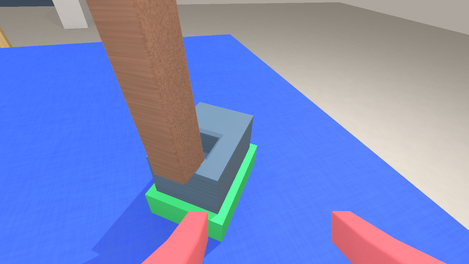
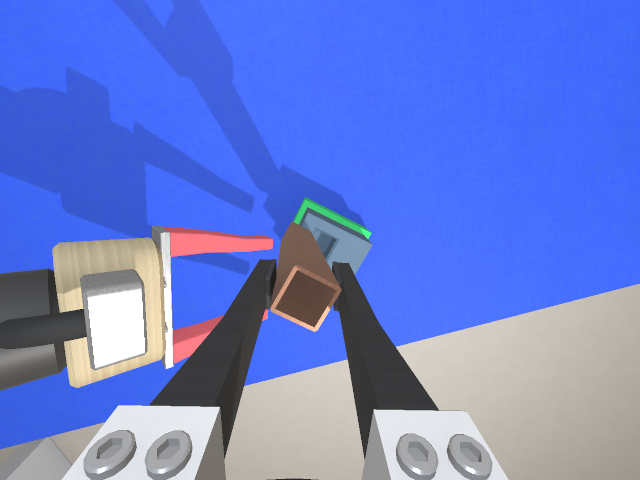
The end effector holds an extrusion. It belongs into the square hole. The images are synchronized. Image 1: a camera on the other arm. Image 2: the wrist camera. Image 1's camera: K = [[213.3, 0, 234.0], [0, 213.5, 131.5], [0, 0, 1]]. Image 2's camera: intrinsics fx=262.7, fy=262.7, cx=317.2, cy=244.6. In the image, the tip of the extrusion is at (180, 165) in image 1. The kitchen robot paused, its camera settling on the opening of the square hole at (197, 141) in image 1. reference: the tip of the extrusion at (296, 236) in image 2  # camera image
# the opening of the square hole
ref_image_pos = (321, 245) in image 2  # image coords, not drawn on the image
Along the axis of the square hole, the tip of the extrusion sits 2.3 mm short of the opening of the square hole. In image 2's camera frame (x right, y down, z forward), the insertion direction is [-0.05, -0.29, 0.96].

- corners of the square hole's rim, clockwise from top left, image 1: (191, 127), (219, 135), (205, 156), (174, 146)
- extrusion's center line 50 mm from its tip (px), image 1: (155, 77)
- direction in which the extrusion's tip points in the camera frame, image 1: [0.04, 0.80, 0.60]
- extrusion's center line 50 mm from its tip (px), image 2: (298, 248)
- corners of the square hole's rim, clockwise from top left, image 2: (316, 230), (336, 240), (326, 259), (305, 250)
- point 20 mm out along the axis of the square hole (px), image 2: (322, 252)
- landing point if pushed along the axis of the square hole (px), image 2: (296, 235)
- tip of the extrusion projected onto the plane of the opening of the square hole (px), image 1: (180, 168)

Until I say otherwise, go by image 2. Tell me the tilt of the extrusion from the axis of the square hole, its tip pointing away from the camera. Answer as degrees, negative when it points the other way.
5

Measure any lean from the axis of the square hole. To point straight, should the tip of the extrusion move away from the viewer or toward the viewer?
toward

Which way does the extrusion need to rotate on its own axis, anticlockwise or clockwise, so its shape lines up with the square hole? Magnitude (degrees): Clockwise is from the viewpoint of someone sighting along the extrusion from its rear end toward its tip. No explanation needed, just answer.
anticlockwise, 3 degrees

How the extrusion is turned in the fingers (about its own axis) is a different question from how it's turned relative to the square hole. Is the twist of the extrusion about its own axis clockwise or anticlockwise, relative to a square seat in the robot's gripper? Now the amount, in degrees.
clockwise, 27 degrees

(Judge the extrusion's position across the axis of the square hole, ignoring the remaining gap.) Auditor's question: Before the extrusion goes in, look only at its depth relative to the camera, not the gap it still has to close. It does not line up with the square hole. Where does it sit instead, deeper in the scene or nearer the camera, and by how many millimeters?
Nearer the camera, 10 mm

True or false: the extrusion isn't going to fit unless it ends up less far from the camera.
False
